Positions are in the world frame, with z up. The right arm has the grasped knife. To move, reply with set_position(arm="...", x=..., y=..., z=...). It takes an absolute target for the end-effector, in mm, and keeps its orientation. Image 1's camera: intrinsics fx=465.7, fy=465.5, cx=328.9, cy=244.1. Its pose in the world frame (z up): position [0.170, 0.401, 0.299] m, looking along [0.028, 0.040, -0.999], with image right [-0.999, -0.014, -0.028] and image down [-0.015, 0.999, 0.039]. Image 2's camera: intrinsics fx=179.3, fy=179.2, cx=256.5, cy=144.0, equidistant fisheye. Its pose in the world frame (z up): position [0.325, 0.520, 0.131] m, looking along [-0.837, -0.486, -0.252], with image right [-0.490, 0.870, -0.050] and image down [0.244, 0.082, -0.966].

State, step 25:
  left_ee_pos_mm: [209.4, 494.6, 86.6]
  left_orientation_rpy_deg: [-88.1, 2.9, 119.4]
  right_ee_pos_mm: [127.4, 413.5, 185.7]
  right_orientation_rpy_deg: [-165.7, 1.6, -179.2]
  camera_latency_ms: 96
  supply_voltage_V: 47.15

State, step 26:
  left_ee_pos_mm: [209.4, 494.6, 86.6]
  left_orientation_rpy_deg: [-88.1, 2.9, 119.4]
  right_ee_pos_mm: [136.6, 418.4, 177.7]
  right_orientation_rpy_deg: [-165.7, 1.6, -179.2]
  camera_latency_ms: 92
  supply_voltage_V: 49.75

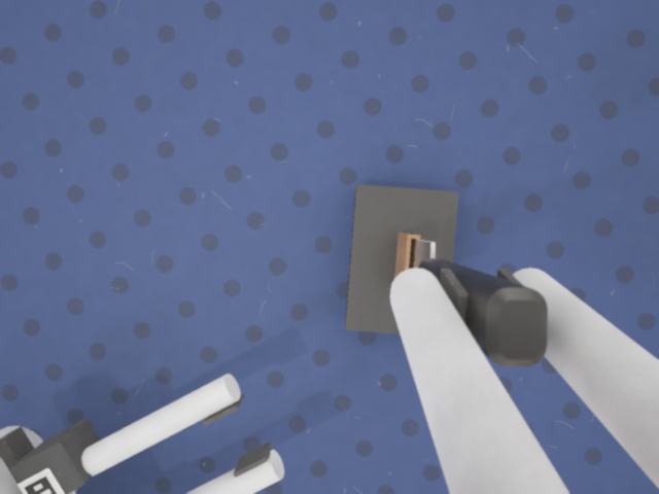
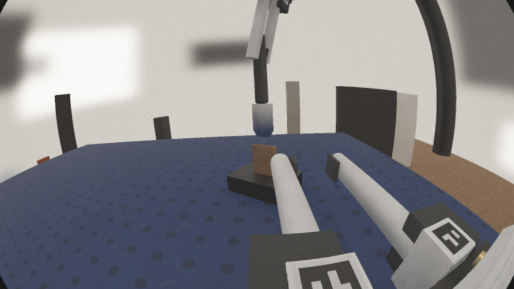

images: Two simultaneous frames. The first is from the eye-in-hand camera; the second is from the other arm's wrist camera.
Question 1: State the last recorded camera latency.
92 ms
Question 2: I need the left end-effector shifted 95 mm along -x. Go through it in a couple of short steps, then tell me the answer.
Now at [209.4, 494.6, 86.6]
Move by [-95.0, 0.0, 0.0]
x: 209.4 - 95.0 = 114.4
y: 494.6 + 0.0 = 494.6
z: 86.6 + 0.0 = 86.6
Final answer: set_position(arm="left", x=114.4, y=494.6, z=86.6)
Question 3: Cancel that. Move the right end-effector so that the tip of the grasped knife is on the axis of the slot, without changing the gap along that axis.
set_position(arm="right", x=136.9, y=418.7, z=177.7)
